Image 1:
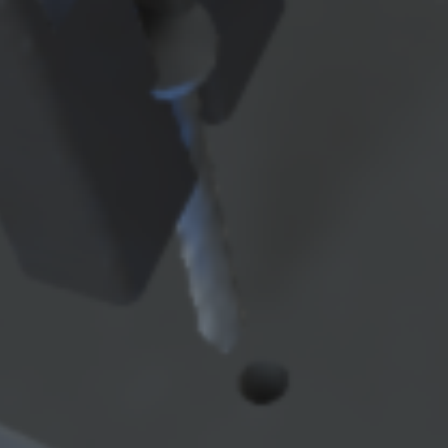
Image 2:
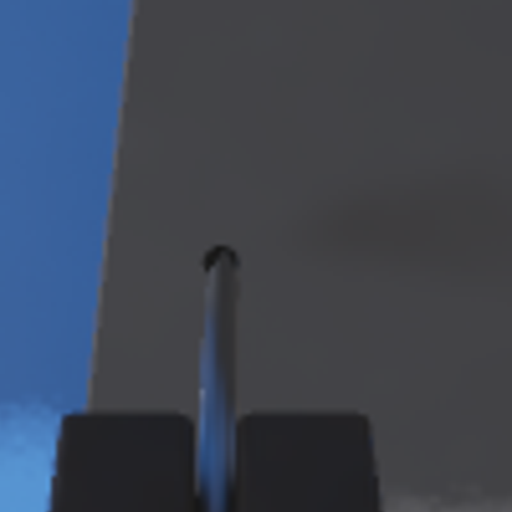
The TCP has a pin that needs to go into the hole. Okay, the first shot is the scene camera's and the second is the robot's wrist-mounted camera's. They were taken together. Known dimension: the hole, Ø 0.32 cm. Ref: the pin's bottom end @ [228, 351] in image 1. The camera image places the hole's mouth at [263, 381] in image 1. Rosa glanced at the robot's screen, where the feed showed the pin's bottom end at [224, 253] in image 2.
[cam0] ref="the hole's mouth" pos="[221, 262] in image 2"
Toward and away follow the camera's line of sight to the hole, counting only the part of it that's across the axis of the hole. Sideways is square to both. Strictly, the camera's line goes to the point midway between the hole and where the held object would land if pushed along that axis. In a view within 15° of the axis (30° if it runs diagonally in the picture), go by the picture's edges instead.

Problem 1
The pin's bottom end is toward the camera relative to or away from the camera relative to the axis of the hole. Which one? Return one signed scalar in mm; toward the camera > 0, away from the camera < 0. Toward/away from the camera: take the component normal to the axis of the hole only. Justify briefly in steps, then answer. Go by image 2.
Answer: Image 2: tip at [224, 253], hole at [221, 262]
Image 1: tip at [228, 351], hole at [263, 381]
Let g be the gap along the axis, d the offset away from image 2's camera, and s the offset to the right in image 2
s ≈ 0.2 mm
In image 2 it looks -0.7 mm out along the axis: 0.45 g + 0.89 d = -0.7
In image 1 it looks 2.6 mm out along the axis: 0.48 g - 0.58 d + 0.66 s = 2.6
Solving: g = 2.6 mm, d = -2.1 mm
Final answer: 2.1
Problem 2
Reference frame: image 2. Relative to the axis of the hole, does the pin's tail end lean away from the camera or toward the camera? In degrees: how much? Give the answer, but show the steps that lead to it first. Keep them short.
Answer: If it were straight, the pin would be seen about 27° from end-on
It's seen about 32° from end-on
Its tail end leans 32 - 27 = 5° away from the camera, so its tip points toward the camera
Final answer: Away, 5°
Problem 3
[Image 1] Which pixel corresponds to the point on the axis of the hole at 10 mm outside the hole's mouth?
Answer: [236, 307]
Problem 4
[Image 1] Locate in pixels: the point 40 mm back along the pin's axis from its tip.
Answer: [163, 53]
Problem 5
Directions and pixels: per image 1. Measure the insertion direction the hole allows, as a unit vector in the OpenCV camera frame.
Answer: [0.05, 0.51, 0.86]
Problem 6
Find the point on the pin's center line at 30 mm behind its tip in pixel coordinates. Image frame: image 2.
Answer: [215, 481]
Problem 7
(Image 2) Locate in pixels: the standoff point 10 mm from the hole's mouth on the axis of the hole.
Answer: [221, 318]
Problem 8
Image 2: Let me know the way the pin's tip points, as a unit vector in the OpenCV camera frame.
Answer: [0.02, -0.55, 0.84]
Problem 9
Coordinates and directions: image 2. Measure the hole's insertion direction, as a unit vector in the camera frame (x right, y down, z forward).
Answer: [0.00, -0.46, 0.89]
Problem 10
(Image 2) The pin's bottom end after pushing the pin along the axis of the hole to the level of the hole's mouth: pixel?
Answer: [223, 240]
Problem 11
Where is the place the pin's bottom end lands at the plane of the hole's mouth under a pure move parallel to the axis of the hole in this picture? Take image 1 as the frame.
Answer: [235, 369]
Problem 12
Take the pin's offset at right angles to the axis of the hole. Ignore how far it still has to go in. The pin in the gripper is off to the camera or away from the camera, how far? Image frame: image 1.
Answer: Away from the camera, 1.5 mm.
